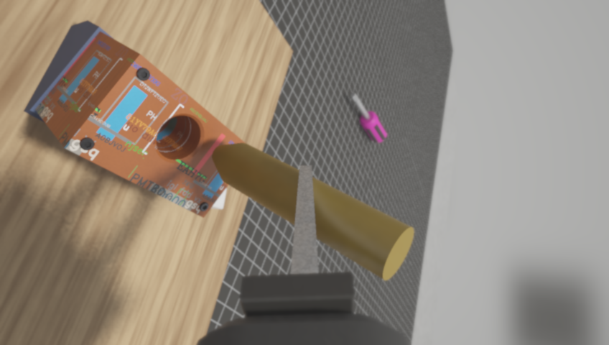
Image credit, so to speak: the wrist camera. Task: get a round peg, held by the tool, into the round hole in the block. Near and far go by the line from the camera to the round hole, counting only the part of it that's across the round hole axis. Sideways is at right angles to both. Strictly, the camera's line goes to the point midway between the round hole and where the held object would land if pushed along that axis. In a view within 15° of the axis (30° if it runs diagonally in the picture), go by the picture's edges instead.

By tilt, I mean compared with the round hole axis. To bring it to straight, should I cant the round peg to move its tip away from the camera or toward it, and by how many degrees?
Tip away from the camera, 5°

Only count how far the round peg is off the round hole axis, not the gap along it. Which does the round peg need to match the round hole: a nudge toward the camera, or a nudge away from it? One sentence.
It needs a nudge toward the camera.

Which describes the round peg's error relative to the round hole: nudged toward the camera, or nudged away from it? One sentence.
It's nudged away from the camera.

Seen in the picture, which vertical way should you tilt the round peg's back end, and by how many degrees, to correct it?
Down, 5°

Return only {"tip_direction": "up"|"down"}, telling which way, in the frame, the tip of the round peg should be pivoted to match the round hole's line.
{"tip_direction": "up"}

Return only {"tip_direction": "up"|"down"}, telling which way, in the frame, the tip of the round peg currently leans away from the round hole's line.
{"tip_direction": "down"}
